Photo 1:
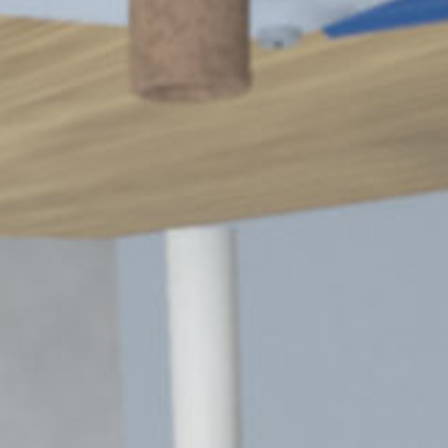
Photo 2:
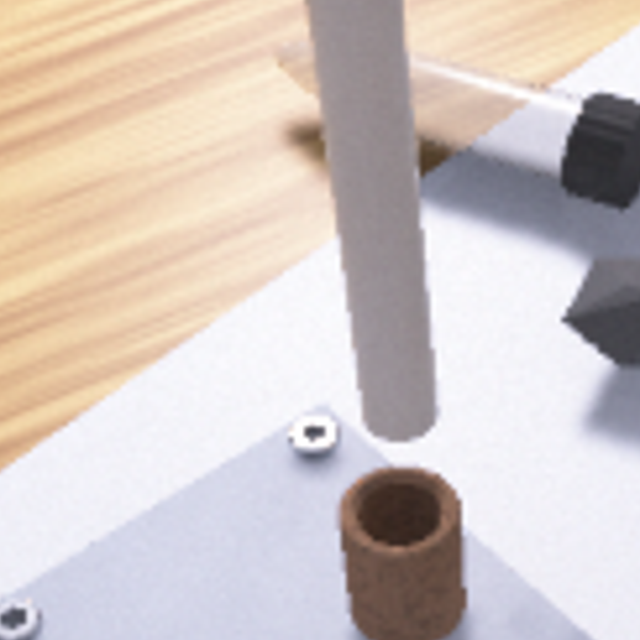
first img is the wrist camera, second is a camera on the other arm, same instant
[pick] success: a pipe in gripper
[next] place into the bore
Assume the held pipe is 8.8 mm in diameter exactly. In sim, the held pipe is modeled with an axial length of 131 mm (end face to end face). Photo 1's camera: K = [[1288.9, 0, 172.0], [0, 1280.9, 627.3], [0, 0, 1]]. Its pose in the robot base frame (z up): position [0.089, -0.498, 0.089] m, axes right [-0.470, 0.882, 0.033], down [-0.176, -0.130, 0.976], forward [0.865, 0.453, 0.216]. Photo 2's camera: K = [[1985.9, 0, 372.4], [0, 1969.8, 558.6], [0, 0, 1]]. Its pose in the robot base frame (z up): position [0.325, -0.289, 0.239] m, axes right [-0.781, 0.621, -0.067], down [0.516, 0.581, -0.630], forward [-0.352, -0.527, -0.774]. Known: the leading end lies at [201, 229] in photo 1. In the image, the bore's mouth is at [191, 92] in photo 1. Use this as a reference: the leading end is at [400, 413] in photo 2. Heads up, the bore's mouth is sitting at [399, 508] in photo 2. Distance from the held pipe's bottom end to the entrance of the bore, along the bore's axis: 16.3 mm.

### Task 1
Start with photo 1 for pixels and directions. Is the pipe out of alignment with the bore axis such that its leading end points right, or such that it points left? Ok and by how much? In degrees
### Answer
0°
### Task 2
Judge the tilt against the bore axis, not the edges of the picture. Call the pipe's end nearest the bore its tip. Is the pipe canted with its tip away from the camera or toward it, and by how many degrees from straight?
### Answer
Tip toward the camera, 3°
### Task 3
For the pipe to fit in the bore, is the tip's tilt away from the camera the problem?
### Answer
No
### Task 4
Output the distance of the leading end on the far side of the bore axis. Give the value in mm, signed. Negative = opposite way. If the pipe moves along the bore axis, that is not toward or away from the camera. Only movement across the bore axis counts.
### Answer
-0.7
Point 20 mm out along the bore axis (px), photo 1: [195, 260]
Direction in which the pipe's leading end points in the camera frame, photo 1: [-0.04, -0.96, -0.27]
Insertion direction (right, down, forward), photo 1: [-0.03, -0.98, -0.22]
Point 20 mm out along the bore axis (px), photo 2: [389, 393]
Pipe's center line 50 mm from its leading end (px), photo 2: [361, 66]
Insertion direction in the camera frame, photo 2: [0.07, 0.63, 0.77]
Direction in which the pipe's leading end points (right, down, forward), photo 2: [0.08, 0.59, 0.80]
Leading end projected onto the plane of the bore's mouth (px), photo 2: [408, 506]
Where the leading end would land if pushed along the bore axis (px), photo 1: [198, 90]
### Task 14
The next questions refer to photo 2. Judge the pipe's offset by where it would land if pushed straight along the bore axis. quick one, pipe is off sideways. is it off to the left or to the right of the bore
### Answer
to the right
